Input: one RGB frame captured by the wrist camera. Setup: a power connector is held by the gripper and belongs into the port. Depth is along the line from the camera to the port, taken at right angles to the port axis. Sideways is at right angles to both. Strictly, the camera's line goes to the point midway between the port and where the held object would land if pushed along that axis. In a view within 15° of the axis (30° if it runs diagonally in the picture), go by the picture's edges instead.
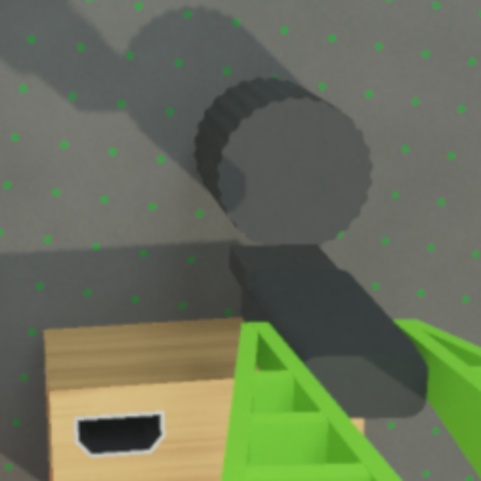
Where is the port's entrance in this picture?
[119, 434]
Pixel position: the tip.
[272, 263]
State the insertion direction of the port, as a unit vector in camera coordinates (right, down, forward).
[-0.08, -0.15, 0.98]
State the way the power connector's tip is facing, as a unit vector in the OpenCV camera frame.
[-0.08, -0.18, 0.98]
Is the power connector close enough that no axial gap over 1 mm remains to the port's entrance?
no
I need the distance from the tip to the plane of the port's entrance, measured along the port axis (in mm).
10.5 mm
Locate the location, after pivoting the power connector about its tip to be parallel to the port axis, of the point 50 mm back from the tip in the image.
[360, 377]
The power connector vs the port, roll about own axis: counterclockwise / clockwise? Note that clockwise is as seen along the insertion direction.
clockwise
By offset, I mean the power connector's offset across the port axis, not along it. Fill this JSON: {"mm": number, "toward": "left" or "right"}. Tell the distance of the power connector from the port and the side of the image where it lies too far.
{"mm": 39.0, "toward": "right"}
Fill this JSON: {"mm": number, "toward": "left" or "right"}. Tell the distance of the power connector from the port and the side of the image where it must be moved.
{"mm": 39.0, "toward": "left"}
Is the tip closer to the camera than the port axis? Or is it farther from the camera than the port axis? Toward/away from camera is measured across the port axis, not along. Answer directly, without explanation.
closer
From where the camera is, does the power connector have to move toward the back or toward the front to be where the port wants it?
back
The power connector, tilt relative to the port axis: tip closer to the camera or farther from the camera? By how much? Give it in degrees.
closer, 1.4 degrees
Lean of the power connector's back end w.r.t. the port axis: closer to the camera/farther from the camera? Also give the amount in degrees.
farther, 1.4 degrees
